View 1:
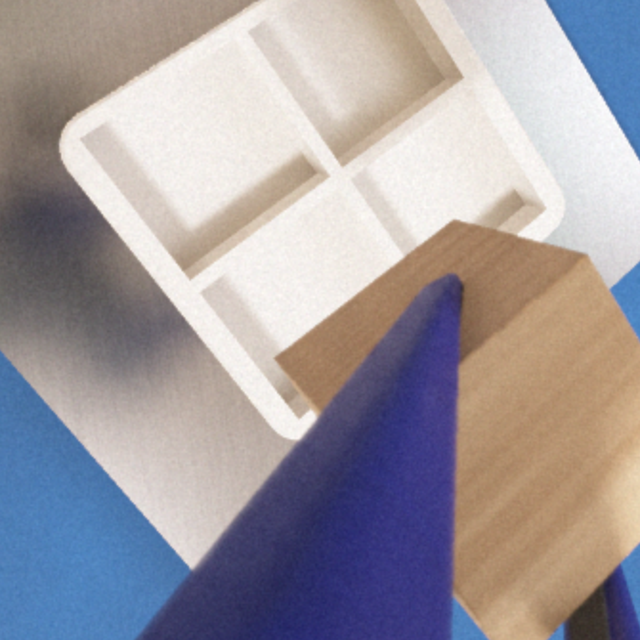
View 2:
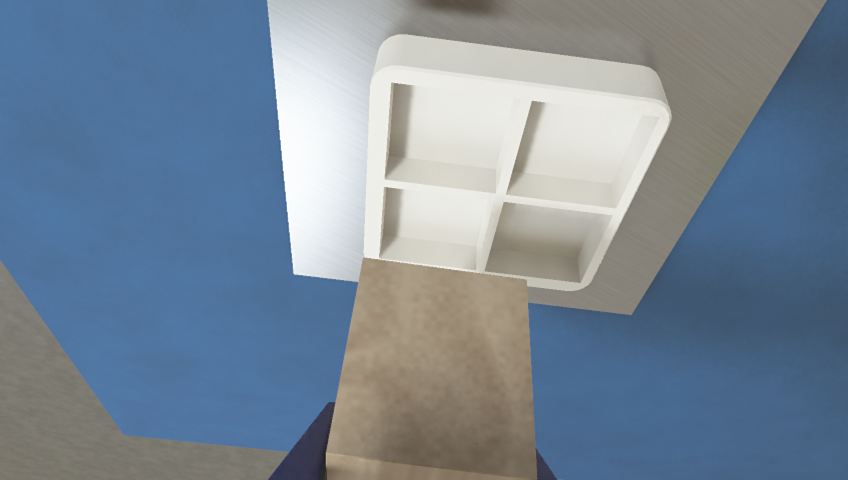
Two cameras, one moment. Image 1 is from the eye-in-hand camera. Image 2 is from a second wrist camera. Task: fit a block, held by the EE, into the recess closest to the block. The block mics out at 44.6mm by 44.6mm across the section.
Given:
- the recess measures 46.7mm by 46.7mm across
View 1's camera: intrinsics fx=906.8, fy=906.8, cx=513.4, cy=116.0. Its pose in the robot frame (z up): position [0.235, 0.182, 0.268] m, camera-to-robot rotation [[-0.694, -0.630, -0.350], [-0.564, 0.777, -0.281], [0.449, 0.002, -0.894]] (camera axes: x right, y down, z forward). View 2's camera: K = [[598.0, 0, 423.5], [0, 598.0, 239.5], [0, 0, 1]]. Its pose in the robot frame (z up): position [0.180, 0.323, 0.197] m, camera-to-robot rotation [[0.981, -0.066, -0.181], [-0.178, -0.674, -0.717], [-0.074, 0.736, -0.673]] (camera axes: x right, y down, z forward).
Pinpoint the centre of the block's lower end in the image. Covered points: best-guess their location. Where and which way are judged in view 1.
x=425, y=370
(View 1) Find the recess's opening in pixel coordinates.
x=318, y=302
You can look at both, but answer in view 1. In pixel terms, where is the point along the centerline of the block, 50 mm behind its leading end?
x=540, y=450
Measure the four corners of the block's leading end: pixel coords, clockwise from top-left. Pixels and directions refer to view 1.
x=272, y=357, x=453, y=218, x=556, y=380, x=396, y=526
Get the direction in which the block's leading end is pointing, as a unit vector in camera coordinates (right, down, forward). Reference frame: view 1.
[-0.45, 0.00, 0.89]
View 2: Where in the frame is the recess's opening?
x=447, y=142
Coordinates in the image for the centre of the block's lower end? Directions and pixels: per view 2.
x=434, y=315
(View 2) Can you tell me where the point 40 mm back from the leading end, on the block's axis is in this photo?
x=424, y=445
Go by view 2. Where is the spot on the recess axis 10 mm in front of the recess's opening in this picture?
x=446, y=158
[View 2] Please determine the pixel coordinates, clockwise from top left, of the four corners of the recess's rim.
x=391, y=82, x=520, y=99, x=496, y=193, x=384, y=179
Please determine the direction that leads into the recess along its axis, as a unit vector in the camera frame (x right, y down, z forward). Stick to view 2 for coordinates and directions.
[0.07, -0.74, 0.67]
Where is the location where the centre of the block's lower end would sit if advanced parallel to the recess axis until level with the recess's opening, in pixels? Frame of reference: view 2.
x=447, y=145
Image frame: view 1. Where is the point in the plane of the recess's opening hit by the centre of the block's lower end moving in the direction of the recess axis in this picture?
x=323, y=299
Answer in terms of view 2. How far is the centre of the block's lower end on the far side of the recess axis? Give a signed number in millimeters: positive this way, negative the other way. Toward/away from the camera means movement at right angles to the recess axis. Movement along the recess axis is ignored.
1.6
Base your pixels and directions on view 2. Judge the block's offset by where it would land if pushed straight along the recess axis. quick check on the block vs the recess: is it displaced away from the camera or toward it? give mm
away from the camera, 1.6 mm
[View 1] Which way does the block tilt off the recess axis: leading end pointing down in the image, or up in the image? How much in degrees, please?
0°
